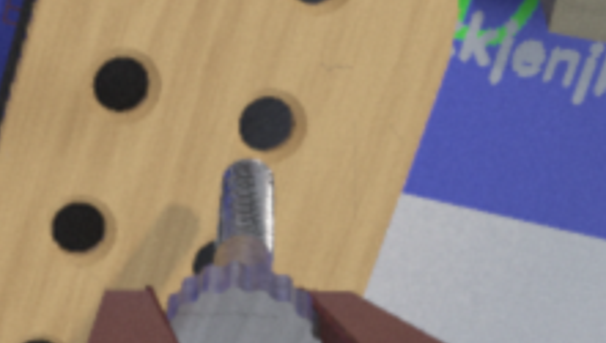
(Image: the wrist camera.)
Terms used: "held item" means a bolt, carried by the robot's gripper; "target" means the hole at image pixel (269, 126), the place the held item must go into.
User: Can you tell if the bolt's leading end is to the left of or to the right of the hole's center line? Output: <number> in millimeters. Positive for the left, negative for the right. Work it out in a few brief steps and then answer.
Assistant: Tip at (248, 180), hole at (269, 126)
Gap along the axis ≈ 16.0 mm
Pushed straight in, it lands at (220, 152)
Its miss has a component of 47.4 px to the left
Scale that way ≈ 7.92 px/mm
Offset = 47.4 / 7.92 = 6.0 mm
Answer: 6.0

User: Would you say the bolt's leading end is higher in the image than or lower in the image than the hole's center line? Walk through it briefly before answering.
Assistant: Tip at (248, 180), hole at (269, 126)
Gap along the axis ≈ 16.0 mm
Pushed straight in, it lands at (220, 152)
Its miss has a component of 26.0 px toward the bottom of the picture
Scale that way ≈ 7.84 px/mm
Offset = 26.0 / 7.84 = 3.3 mm
Answer: lower

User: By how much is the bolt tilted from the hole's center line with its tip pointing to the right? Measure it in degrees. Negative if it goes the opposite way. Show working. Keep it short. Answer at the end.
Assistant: Tip at (248, 180)
30 mm back along its center line: (240, 321)
If it were straight, that would be at (321, 253)
The difference has a component of 72.3 px to the left
At about 10.91 px/mm, that's 72.3 / 10.91 = 6.6 mm
Its tail end leans asin(6.6 / 30) = 13° that way, so its tip points to the right
Answer: 13

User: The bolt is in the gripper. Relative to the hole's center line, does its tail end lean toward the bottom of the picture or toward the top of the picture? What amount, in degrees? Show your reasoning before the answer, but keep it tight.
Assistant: Tip at (248, 180)
30 mm back along its center line: (240, 321)
If it were straight, that would be at (321, 253)
The difference has a component of 72.7 px toward the bottom of the picture
At about 10.49 px/mm, that's 72.7 / 10.49 = 6.9 mm
Its tail end leans asin(6.9 / 30) = 13° that way, so its tip points toward the top of the picture
Answer: 13° down

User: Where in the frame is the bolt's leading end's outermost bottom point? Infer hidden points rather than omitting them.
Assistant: (246, 203)

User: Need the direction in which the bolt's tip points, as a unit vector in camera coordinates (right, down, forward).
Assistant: [0.20, -0.46, 0.87]

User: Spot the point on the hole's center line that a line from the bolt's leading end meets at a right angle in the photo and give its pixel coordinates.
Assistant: (302, 151)
